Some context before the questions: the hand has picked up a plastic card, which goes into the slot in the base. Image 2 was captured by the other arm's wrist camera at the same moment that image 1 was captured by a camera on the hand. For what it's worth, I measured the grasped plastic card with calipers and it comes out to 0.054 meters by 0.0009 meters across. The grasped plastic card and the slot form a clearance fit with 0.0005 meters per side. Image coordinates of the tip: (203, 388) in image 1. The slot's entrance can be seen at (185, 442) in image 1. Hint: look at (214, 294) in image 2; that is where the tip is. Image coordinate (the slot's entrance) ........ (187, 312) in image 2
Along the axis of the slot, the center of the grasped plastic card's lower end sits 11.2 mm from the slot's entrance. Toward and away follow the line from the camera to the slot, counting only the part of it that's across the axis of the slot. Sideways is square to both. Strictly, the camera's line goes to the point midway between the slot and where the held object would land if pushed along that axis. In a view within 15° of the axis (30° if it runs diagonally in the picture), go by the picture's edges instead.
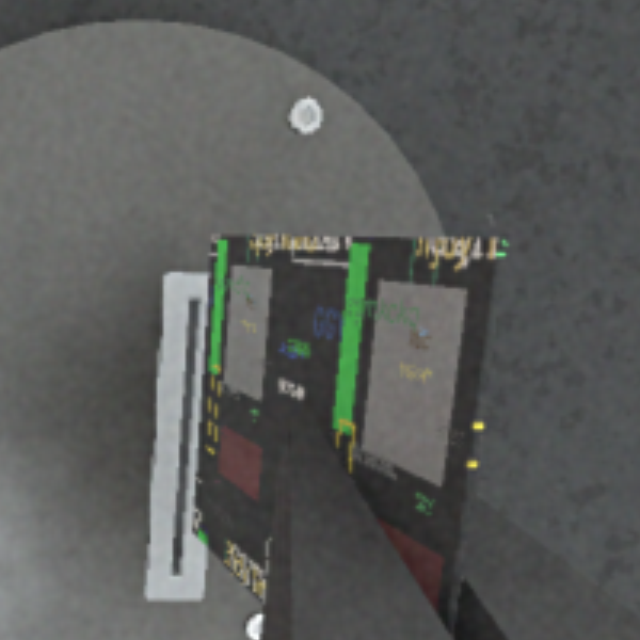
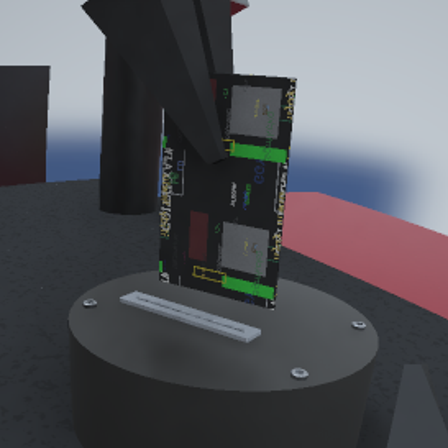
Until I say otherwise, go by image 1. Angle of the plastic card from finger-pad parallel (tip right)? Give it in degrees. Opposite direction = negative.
-2
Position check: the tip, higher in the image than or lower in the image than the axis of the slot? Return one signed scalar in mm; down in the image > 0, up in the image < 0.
-10.2
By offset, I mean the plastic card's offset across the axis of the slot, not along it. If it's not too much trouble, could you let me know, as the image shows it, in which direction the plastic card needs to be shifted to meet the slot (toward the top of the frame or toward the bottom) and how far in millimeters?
Toward the bottom of the frame, 10.2 mm
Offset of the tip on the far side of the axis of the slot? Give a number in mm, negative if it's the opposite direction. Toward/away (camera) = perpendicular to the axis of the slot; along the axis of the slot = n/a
-6.4
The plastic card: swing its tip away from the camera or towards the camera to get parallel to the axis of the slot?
Away
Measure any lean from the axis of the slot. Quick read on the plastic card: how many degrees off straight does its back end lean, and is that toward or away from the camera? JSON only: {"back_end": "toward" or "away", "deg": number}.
{"back_end": "away", "deg": 2}
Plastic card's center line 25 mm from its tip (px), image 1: (250, 413)
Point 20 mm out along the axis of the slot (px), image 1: (213, 463)
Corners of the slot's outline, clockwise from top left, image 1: (190, 301), (200, 301), (181, 575), (171, 575)
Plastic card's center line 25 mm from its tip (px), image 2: (217, 233)
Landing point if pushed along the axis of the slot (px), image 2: (211, 320)
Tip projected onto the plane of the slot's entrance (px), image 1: (188, 380)
